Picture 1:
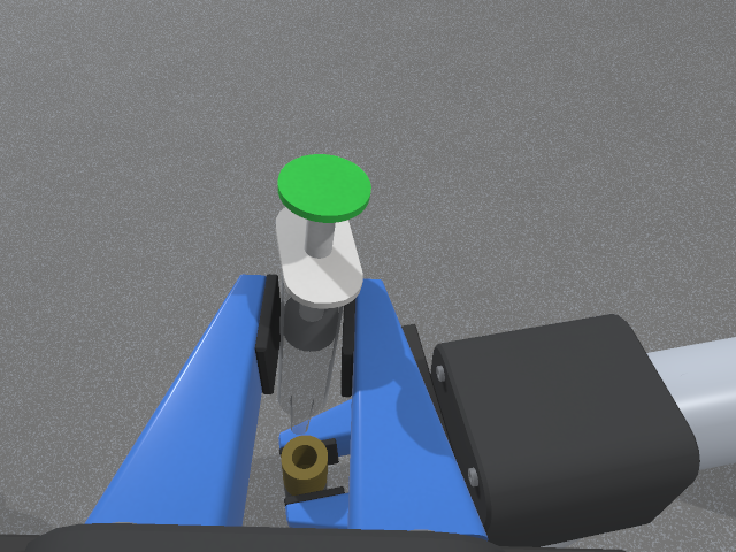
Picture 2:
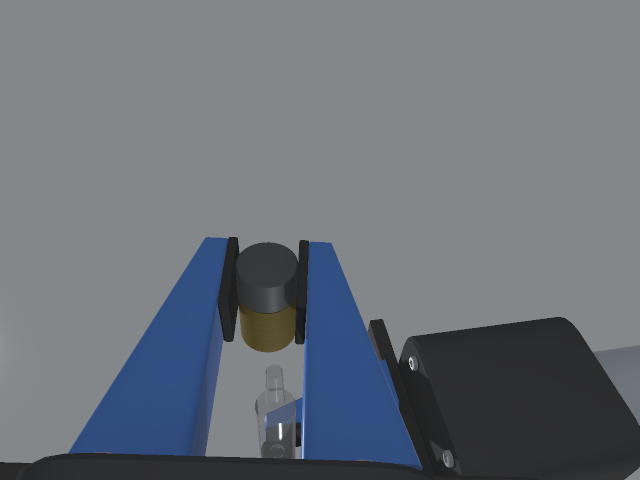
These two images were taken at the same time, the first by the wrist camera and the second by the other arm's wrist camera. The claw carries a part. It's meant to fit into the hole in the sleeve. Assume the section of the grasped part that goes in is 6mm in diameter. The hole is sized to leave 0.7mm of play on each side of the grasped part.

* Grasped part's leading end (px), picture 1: (299, 426)
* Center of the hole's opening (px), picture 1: (304, 456)
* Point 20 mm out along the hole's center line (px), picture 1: (303, 424)
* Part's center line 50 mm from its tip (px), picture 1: (311, 313)
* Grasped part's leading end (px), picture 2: (274, 371)
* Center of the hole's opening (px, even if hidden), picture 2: (268, 329)
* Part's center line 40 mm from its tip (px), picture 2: (276, 444)
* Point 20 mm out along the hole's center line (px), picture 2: (269, 372)
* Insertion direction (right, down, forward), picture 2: [0.05, -0.72, -0.69]
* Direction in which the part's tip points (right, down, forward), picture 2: [0.03, -0.77, -0.64]
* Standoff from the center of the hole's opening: 21.5 mm
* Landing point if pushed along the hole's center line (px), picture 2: (273, 325)
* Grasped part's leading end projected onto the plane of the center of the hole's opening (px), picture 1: (301, 460)

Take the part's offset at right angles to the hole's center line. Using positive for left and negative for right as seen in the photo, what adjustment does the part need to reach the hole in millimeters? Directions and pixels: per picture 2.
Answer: +1.2 mm

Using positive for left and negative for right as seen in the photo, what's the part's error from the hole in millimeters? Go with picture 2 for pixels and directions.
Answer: -1.2 mm

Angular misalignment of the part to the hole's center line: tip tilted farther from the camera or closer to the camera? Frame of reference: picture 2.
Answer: Farther

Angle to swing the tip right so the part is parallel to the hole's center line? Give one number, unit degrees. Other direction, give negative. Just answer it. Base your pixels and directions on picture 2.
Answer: 0.8

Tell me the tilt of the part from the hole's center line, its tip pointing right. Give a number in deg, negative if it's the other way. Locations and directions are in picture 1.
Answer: -4.0

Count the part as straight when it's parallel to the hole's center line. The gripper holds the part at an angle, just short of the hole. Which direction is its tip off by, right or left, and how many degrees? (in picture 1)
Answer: Left, 4.0 degrees
